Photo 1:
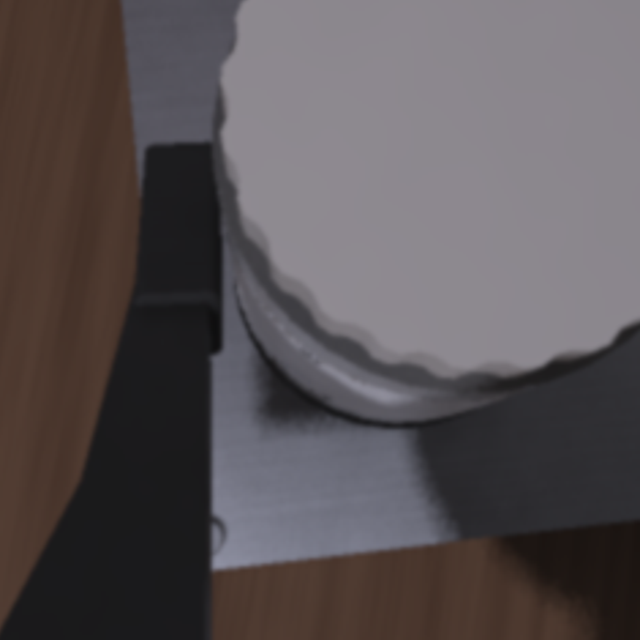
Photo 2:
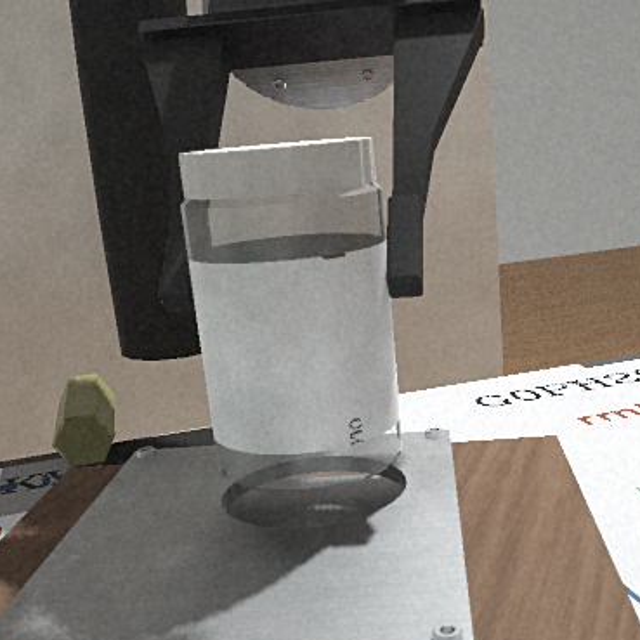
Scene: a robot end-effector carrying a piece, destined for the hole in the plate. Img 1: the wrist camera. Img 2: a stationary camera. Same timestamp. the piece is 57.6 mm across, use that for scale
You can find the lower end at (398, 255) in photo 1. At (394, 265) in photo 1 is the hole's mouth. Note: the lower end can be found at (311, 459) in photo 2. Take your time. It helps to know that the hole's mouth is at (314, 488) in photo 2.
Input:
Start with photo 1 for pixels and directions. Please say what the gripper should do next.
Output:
It's lined up and straight, so slide it straight in.
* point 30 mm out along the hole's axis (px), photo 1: (411, 236)
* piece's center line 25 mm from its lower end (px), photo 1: (413, 228)
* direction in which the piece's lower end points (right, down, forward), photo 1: [0.00, 0.19, 0.98]
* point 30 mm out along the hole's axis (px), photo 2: (304, 398)
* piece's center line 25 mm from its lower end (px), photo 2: (302, 383)
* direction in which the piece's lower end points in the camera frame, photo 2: [0.08, 0.95, 0.30]
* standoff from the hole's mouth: 10.0 mm
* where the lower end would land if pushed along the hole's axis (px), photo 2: (314, 488)
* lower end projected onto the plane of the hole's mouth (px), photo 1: (393, 264)
